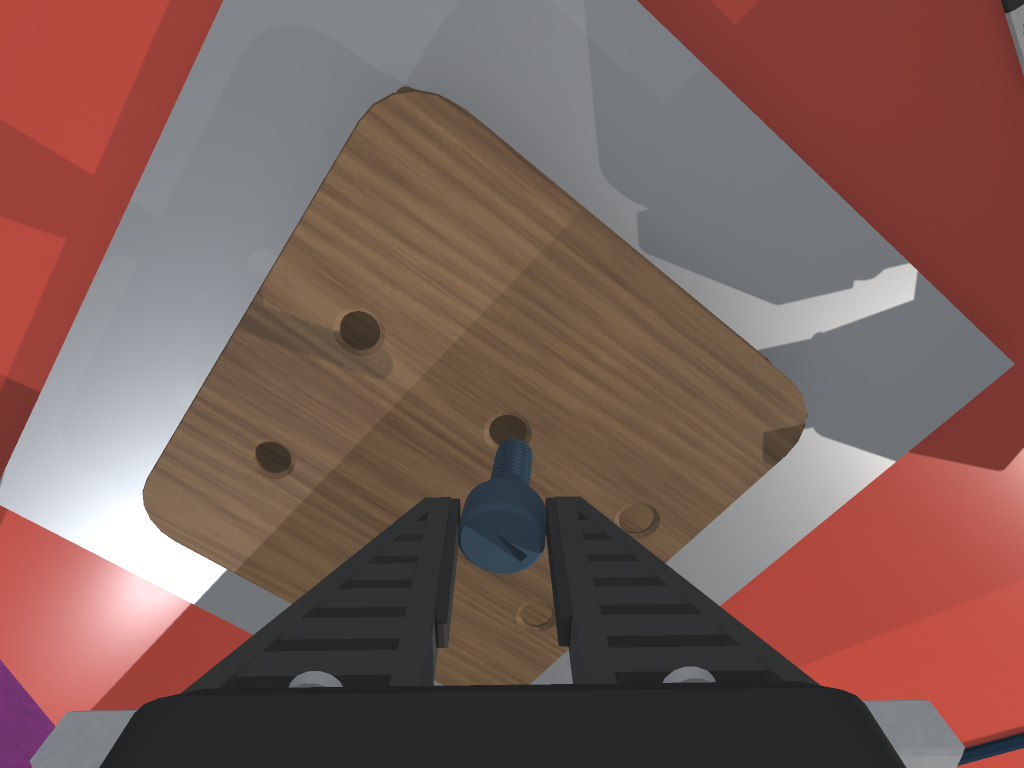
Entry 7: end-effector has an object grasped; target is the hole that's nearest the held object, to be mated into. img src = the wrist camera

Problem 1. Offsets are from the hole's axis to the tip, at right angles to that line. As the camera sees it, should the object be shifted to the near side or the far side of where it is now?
the far side

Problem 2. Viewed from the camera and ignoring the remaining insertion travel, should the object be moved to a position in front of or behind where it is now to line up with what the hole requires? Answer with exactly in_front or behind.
behind

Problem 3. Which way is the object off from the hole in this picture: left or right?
right

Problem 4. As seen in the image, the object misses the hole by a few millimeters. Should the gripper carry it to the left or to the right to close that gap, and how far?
To the left, 1.8 mm

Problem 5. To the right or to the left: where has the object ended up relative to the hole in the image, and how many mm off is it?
To the right, 1.8 mm

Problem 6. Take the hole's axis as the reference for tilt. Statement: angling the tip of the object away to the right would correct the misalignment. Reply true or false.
false

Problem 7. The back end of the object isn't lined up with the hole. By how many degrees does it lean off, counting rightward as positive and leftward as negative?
-4°

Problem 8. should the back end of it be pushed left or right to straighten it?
right
